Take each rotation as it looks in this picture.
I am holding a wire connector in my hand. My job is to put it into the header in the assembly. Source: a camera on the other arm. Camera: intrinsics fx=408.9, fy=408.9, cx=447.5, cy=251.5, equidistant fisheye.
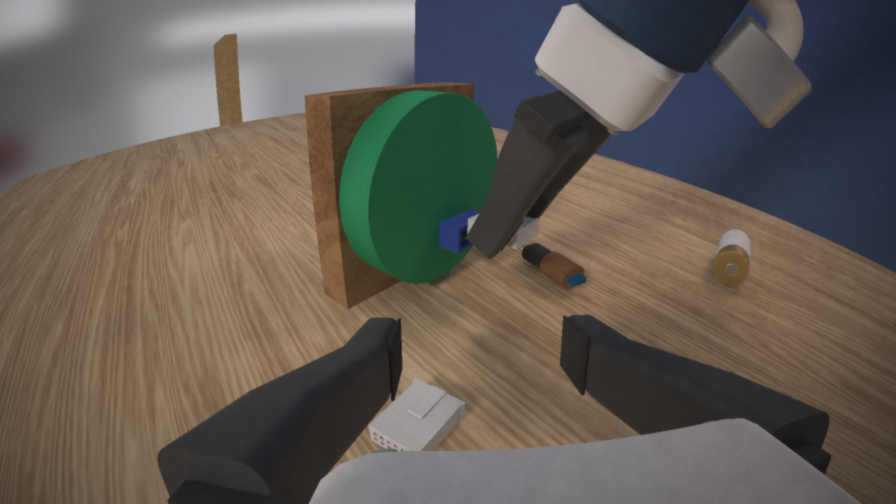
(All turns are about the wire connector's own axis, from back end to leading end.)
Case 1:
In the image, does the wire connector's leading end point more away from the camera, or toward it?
away
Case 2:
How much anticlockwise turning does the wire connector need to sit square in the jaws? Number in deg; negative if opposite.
8
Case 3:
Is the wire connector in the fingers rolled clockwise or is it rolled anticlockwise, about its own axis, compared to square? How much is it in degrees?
8° clockwise
